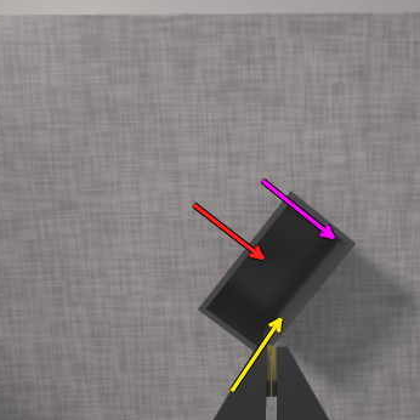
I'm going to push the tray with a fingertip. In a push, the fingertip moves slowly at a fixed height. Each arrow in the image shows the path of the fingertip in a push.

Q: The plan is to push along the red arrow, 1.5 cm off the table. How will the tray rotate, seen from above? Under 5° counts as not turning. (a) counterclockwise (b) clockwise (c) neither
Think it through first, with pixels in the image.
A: The push goes from [195, 205] to [261, 257].
In the image, it goes mostly right.
The center of mass is at [276, 268].
The push's line passes through the center of mass.
Pushing right, through the center of mass, slides it with almost no turn.
Answer: c
